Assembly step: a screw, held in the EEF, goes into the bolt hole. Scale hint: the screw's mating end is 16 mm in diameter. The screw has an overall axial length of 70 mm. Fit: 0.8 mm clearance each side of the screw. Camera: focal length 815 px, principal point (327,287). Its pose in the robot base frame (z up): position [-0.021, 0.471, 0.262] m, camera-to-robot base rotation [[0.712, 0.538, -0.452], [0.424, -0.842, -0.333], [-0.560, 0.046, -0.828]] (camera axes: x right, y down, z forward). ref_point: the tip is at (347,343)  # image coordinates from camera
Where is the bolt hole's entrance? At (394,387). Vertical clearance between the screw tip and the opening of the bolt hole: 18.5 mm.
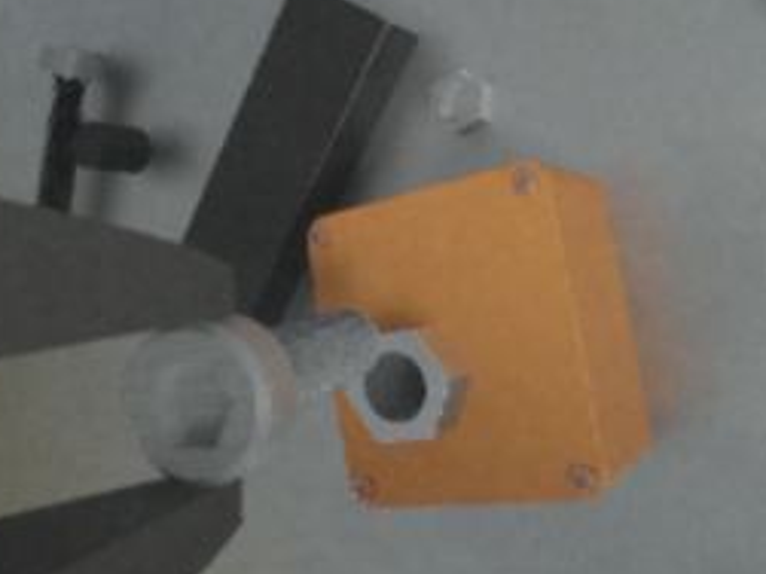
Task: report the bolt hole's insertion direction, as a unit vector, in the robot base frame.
[0.00, 0.00, -1.00]
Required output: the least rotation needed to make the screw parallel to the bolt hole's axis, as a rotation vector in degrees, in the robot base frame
[6, -12, 0]
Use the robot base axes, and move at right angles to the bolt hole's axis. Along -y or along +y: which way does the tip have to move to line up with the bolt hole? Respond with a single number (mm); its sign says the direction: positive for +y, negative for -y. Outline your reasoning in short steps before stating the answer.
Move toward the bottom of the picture ≈ 12.5 mm, along [0.73, -0.68, 0.00]
Move to the far side ≈ 2.0 mm, along [-0.68, -0.73, 0.00]
y: 12.5 × -0.68 + 2.0 × -0.73 = -10.0 mm
=> -10.0
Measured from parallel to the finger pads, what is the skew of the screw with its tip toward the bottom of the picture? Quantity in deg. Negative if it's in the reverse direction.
0
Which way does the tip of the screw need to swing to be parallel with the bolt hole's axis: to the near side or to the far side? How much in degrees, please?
near side, 13°
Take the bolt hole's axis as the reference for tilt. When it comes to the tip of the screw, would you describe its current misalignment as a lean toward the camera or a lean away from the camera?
Away
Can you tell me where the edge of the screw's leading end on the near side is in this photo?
(377,335)
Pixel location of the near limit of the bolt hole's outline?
(425,380)
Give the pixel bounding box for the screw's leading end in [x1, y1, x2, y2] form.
[317, 311, 378, 375]
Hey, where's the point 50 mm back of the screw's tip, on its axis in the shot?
(249,382)
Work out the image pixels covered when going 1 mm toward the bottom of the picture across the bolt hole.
4.2
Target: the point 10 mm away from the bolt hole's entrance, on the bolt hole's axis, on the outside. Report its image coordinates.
(373,393)
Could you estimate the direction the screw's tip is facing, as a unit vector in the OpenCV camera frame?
[0.35, -0.07, 0.93]
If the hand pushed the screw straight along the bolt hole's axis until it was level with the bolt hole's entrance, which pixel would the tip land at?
(388,335)
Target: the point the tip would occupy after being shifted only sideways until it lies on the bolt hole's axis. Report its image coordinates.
(353,399)
